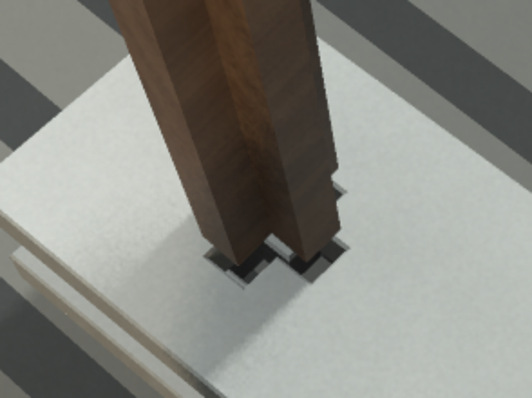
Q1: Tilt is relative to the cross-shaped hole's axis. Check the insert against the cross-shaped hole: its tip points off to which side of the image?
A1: Right
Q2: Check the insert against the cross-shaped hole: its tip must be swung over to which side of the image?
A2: Left
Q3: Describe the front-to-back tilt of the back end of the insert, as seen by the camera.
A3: Leaning toward the camera
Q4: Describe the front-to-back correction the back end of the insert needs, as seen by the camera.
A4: Leaning away from the camera
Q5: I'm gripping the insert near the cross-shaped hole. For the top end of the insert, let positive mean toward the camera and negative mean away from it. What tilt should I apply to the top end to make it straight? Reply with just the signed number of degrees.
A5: -4
